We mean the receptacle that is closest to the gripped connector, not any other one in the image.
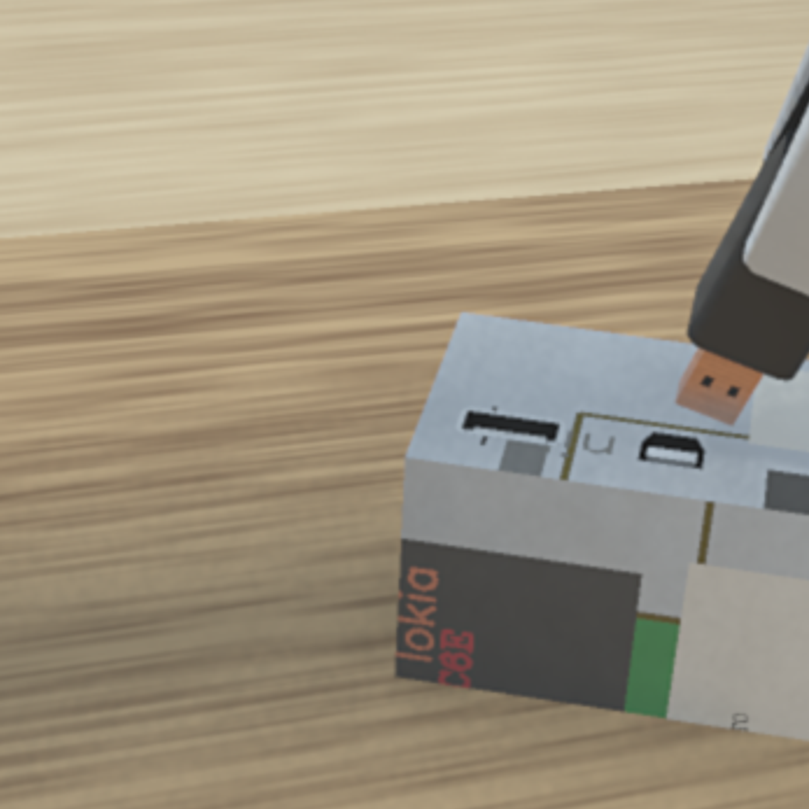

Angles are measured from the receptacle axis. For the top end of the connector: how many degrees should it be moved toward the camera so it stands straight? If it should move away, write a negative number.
-14°
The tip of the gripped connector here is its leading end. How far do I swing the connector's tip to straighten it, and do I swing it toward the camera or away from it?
14°, toward the camera
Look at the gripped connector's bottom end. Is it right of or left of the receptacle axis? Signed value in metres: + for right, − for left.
0.003
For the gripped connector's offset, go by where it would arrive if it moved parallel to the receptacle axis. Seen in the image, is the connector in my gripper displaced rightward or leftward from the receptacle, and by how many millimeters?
Rightward, 3 mm
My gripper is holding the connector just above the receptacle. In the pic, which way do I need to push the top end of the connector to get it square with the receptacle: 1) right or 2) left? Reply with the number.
2
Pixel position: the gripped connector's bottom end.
(706, 397)
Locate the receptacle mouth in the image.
(672, 449)
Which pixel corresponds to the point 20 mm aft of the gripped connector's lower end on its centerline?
(770, 288)
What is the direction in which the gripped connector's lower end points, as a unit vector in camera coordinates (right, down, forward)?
[-0.32, 0.61, 0.72]
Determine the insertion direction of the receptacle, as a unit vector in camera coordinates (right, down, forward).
[-0.08, 0.83, 0.55]
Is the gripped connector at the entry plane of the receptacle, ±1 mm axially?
no
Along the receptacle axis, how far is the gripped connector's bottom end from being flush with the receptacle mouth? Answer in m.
0.008 m
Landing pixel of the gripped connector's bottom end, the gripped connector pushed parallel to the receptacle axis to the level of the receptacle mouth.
(699, 450)
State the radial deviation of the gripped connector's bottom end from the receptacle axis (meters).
0.003 m
